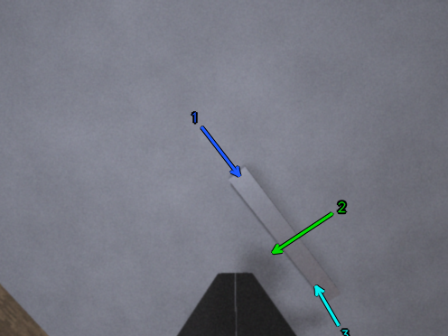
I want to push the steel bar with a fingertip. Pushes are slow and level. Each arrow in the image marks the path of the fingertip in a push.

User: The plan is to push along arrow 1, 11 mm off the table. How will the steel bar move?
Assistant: It slides along with almost no turn.

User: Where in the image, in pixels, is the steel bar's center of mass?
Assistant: (288, 238)

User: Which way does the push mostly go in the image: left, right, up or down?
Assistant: down

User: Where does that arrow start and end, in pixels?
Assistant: From (202, 127) to (238, 175)
